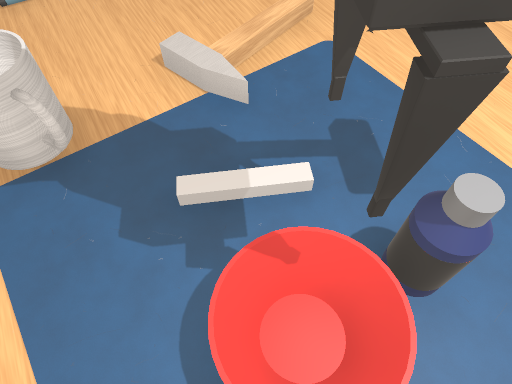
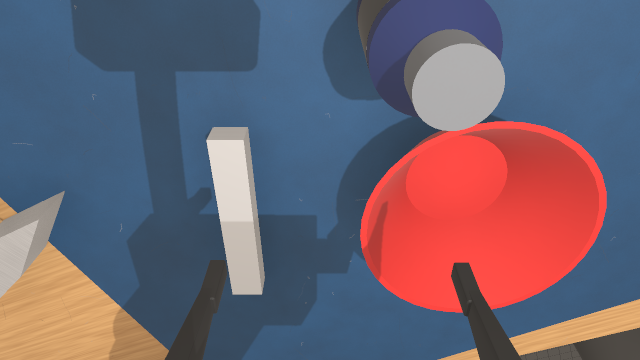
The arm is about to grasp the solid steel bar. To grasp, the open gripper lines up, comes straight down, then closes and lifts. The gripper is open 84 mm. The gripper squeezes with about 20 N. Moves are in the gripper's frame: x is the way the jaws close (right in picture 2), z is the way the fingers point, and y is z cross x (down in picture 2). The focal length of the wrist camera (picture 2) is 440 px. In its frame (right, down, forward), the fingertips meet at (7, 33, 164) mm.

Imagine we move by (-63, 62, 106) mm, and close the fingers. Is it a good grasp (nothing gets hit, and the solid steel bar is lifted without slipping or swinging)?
Yes
